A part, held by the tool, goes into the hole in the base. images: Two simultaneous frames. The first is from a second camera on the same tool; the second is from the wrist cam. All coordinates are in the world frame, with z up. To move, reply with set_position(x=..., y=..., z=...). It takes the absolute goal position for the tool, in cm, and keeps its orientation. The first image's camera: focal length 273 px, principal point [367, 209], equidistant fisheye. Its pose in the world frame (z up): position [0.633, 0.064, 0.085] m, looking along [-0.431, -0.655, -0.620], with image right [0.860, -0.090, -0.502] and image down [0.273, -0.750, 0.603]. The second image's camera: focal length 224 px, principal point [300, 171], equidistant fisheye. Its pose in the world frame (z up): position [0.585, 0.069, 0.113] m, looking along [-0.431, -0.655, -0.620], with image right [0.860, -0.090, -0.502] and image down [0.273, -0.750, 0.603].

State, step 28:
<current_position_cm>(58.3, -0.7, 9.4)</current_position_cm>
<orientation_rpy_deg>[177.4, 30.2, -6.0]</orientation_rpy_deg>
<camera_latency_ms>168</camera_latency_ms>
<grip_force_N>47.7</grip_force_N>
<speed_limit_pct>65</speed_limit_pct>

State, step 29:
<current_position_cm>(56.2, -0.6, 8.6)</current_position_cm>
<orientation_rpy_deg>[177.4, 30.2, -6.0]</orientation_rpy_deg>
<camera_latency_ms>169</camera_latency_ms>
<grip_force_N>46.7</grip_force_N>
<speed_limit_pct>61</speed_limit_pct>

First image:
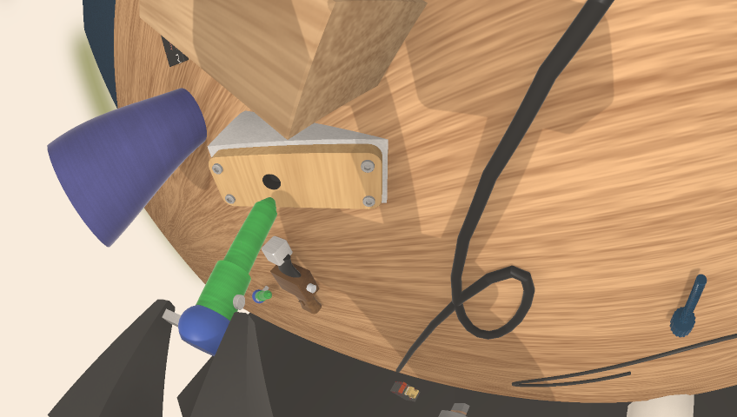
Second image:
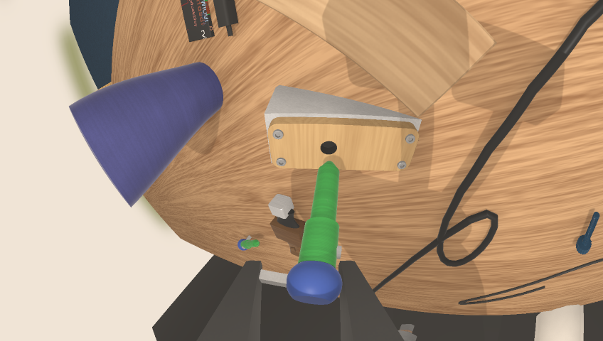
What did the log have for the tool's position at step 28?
(58.3, -0.7, 9.4)

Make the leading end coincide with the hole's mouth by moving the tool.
set_position(x=55.9, y=0.0, z=8.1)
